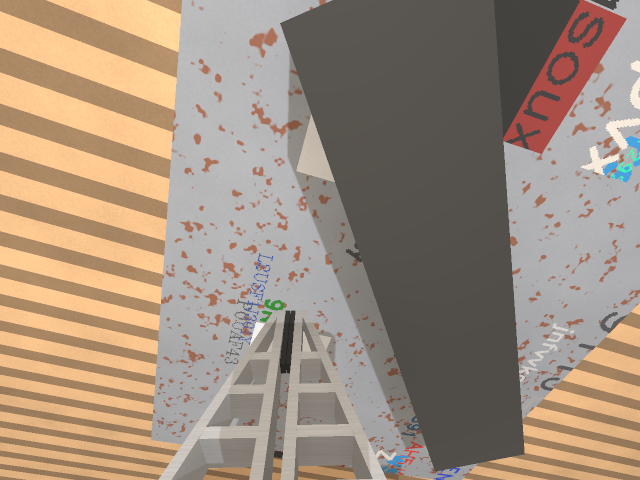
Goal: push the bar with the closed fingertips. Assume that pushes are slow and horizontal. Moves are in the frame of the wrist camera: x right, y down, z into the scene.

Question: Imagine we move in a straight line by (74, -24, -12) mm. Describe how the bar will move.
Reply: It slides, and turns clockwise by about 30° (seen from above).

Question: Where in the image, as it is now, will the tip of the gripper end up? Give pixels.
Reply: (498, 255)

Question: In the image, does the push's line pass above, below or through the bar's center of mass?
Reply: Above it
